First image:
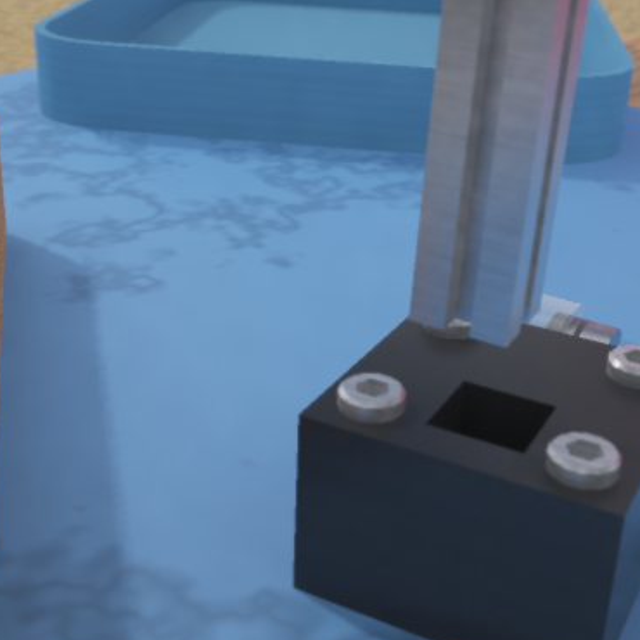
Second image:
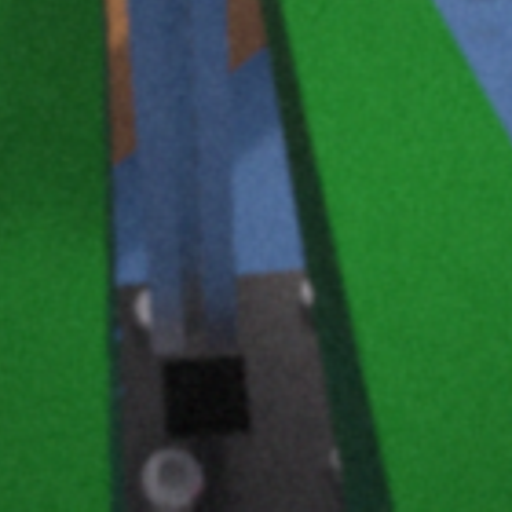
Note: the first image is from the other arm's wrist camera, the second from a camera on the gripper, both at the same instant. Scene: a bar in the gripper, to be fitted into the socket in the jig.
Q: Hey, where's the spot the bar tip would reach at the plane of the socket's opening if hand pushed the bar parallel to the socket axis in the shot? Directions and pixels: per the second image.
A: (197, 376)
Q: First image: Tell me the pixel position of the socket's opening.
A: (492, 415)
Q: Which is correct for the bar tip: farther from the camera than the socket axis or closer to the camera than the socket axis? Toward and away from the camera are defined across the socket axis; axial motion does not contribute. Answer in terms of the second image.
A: farther
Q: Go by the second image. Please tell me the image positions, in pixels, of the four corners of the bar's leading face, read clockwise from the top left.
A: (148, 280), (229, 274), (238, 348), (153, 354)
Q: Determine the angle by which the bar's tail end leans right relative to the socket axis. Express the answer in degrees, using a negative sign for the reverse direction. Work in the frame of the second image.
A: 1
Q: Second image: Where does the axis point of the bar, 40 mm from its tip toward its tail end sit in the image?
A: (178, 58)
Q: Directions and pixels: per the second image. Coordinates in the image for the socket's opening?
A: (205, 395)
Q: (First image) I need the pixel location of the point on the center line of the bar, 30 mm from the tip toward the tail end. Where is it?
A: (516, 6)
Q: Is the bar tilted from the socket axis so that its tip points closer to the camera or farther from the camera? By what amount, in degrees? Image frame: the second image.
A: farther, 1 degree
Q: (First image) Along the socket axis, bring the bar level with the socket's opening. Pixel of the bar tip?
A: (465, 411)
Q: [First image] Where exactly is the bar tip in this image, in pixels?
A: (475, 314)
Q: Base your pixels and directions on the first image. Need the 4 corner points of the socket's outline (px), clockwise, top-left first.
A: (463, 380), (557, 406), (524, 453), (425, 424)
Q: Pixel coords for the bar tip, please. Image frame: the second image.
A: (192, 313)
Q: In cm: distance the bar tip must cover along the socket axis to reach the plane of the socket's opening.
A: 1.10 cm
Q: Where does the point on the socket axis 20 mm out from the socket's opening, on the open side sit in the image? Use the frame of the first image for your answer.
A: (513, 232)
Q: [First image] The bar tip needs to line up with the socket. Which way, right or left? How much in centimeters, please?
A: right, 0.27 cm
